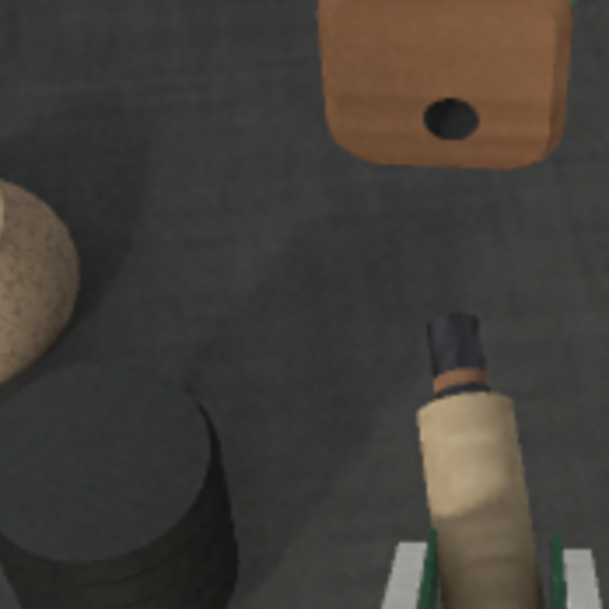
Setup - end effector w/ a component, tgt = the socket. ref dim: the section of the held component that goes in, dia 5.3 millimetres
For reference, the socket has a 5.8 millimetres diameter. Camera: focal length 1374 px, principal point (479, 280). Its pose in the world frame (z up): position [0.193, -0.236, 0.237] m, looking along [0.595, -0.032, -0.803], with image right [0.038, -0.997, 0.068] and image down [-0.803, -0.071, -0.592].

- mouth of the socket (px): (451, 119)
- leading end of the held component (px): (452, 322)
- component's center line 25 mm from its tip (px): (488, 568)
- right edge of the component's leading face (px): (478, 319)
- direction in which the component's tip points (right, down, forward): [-0.14, -0.90, 0.41]
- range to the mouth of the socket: 14.2 cm
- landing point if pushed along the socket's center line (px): (461, 202)

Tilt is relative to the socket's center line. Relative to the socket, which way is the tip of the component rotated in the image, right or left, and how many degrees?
Left, 12 degrees

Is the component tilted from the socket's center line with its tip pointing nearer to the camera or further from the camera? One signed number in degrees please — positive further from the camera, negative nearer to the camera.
-17

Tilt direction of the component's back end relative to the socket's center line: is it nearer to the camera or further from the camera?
further

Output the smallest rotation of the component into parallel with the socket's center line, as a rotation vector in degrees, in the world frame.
[-1, 17, -12]

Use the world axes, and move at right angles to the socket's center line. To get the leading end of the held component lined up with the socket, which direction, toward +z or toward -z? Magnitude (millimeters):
+z, 11.7 mm

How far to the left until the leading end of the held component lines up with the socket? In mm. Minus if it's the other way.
1.7

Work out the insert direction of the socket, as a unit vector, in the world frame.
[1.00, -0.01, -0.10]

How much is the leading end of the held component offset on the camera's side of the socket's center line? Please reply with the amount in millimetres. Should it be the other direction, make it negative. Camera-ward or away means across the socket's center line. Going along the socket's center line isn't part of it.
-11.7

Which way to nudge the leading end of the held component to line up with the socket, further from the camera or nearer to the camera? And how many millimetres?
nearer, 11.7 mm

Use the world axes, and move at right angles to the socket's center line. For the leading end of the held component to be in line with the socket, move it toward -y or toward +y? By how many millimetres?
+y, 1.8 mm

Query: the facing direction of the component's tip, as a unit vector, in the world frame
[0.96, 0.19, 0.20]
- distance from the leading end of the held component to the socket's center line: 11.9 mm
